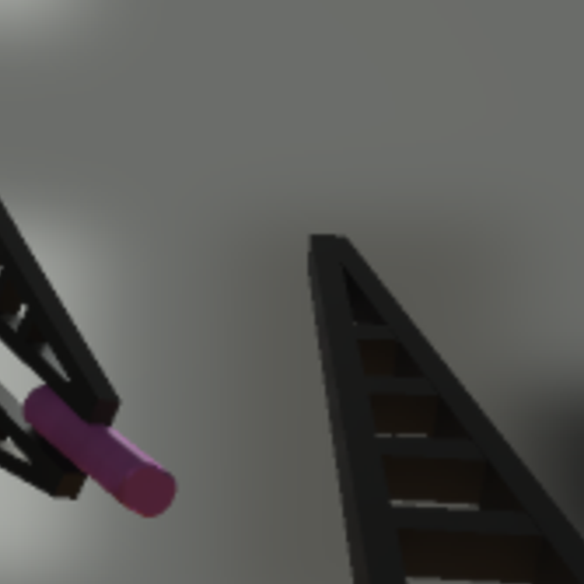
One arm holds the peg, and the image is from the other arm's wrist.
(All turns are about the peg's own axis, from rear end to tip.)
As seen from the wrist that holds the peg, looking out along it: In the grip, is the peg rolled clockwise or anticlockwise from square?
anticlockwise

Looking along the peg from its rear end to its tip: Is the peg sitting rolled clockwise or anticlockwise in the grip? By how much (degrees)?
17.6° anticlockwise
